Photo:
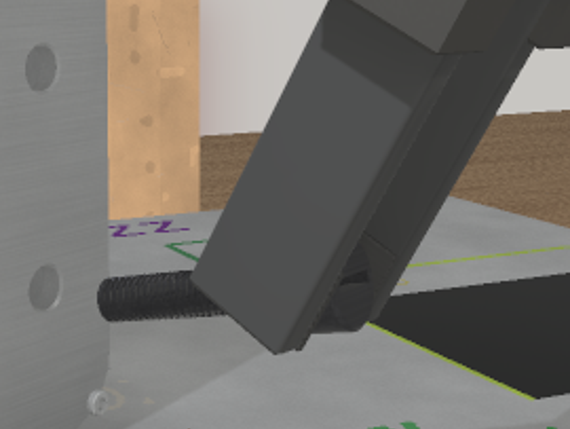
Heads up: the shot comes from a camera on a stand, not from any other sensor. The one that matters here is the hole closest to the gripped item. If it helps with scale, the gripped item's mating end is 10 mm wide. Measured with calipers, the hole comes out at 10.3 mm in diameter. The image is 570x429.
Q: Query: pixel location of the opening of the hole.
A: (46, 288)
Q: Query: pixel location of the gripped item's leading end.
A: (109, 300)
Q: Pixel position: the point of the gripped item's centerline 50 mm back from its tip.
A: (316, 284)
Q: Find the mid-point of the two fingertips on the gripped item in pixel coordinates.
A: (282, 303)
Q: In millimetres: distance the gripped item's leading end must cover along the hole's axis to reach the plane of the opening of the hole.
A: 18.5 mm
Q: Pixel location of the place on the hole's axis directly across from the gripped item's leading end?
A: (108, 303)
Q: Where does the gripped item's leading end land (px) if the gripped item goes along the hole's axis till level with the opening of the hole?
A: (47, 285)
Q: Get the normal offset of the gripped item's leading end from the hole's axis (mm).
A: 0.7 mm
